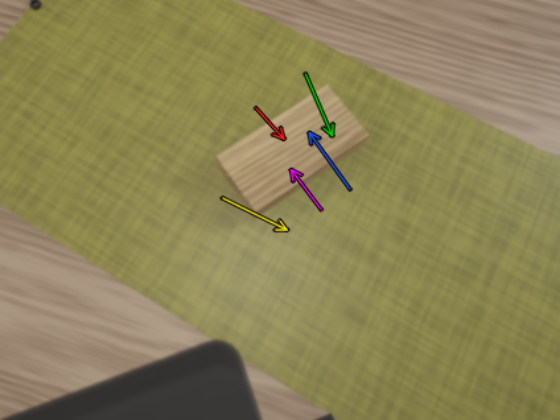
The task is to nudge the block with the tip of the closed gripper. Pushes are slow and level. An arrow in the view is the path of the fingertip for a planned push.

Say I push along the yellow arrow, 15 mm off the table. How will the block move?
It slides, and turns counterclockwise by about 20° (seen from above).
